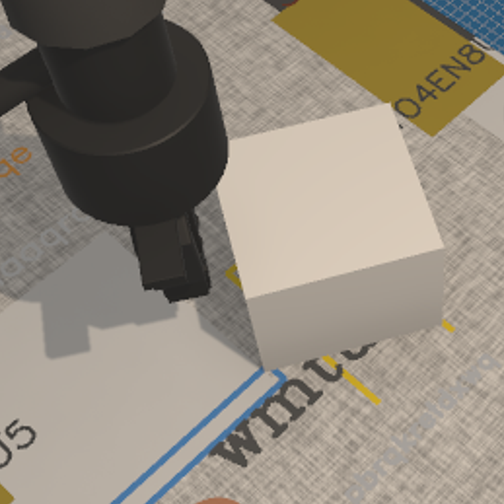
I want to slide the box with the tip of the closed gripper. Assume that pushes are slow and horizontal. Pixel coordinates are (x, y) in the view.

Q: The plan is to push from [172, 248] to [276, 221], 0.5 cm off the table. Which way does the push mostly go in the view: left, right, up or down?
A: right

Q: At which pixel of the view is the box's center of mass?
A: [327, 237]

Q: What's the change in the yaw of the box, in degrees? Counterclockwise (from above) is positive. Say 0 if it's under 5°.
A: -17
